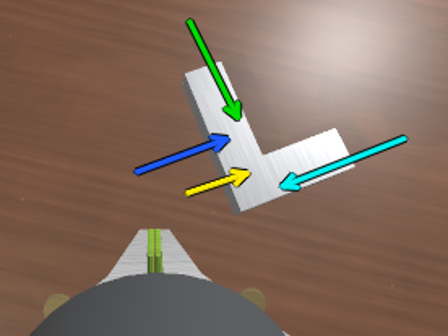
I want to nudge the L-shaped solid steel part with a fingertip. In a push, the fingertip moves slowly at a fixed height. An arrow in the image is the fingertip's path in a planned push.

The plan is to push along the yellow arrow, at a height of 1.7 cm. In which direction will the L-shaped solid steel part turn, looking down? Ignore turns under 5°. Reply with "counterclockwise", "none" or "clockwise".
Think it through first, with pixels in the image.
The push goes from (187, 193) to (246, 173).
In the image, it goes mostly right.
The center of mass is at (253, 146).
The push's line passes below the center of mass.
Pushing right, below the center of mass, turns it counterclockwise.
Answer: counterclockwise
